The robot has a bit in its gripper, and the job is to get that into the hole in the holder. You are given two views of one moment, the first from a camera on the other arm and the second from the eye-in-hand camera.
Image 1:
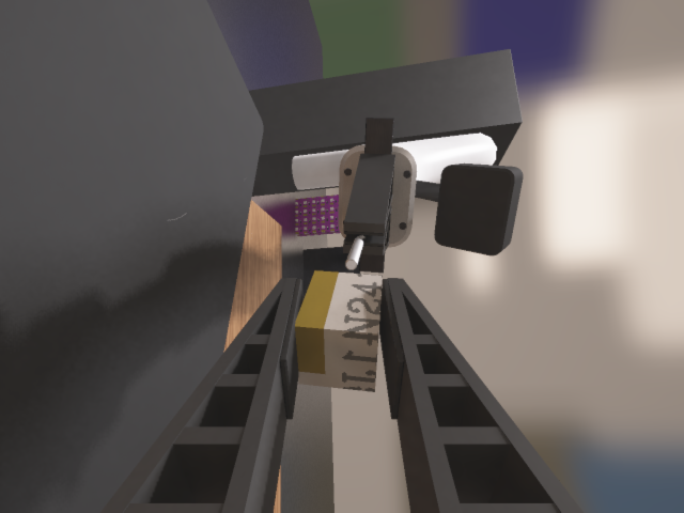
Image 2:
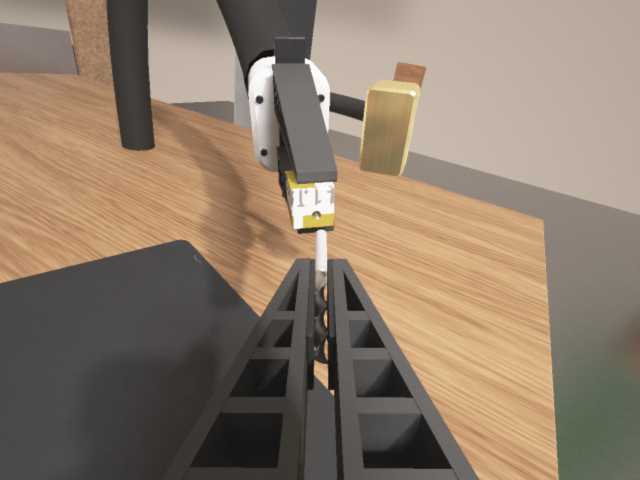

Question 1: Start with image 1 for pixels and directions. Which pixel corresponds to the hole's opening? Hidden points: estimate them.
[337, 294]
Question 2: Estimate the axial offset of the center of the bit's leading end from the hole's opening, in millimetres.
18.4 mm
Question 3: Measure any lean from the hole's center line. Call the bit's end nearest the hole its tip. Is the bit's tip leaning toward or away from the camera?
It's leaning toward the camera.
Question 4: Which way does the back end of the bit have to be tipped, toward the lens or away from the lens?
Toward the lens
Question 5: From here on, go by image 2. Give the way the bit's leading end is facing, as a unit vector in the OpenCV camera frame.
[0.01, -0.49, 0.87]
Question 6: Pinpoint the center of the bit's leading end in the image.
[321, 233]
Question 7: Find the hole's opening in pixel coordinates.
[316, 215]
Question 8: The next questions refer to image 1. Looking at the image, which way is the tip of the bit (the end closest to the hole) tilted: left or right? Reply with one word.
left
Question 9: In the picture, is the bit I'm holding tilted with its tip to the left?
Yes
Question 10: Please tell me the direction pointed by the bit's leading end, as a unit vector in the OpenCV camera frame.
[-0.14, 0.32, -0.94]
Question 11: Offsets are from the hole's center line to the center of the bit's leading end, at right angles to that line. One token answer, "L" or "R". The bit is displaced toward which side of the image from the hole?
R
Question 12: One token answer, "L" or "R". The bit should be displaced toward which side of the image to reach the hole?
L
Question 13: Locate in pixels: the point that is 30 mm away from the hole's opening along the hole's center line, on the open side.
[350, 244]
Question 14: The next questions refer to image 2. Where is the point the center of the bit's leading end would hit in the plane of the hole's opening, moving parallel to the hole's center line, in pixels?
[312, 212]
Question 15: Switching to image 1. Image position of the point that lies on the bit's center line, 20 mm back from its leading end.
[357, 246]
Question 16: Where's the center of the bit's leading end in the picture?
[350, 264]
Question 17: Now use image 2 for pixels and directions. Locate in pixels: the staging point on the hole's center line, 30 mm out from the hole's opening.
[331, 254]
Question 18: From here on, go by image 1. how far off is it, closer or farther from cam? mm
farther, 1.1 mm
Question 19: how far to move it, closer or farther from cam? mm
closer, 1.1 mm
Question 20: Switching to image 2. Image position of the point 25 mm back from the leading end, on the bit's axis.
[320, 275]
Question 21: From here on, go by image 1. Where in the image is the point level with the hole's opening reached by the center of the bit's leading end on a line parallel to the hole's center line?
[343, 298]
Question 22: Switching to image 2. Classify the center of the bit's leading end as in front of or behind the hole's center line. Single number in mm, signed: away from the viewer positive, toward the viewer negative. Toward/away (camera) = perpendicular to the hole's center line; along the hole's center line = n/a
-1.9
